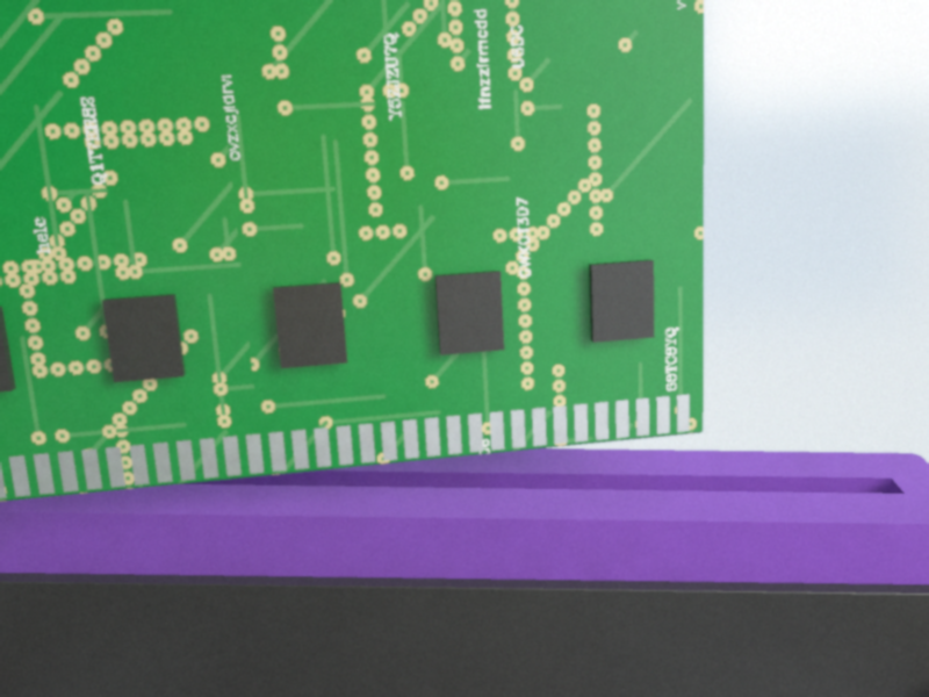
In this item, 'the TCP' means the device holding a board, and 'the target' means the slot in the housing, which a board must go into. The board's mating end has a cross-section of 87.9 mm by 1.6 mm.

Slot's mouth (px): (463, 480)
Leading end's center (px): (236, 476)
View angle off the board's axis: 71 deg
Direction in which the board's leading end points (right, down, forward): [0.05, 0.98, 0.21]
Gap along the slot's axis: 5.6 mm
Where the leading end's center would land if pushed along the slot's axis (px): (241, 528)
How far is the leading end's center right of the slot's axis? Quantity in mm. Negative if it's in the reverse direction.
-21.6
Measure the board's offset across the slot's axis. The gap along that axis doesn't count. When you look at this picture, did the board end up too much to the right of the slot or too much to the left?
left
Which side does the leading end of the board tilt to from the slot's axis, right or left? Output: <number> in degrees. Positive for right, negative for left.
2
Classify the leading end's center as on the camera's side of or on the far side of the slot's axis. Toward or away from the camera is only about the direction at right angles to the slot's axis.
Camera's side
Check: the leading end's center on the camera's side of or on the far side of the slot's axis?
Camera's side
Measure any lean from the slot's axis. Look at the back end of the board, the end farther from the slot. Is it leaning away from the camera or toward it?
Away
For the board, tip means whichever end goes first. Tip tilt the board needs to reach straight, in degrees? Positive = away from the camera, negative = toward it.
+11°
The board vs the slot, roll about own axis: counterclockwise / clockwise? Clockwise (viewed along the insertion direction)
Counterclockwise
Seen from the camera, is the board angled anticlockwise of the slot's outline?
Yes
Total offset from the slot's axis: 22.5 mm
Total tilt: 11 deg
